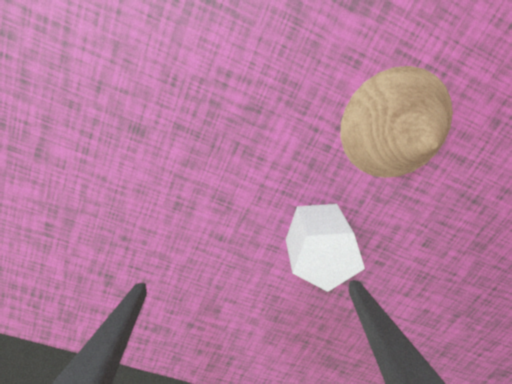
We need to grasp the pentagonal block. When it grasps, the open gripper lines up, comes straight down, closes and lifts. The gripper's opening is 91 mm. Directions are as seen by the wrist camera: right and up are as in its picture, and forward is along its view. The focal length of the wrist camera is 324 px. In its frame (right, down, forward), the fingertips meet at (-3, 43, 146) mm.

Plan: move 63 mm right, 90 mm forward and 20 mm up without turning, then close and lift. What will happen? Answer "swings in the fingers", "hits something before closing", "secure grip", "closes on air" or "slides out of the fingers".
secure grip

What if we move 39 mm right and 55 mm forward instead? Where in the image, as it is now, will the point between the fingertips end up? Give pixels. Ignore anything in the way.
(313, 261)

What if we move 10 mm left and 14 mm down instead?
(225, 318)
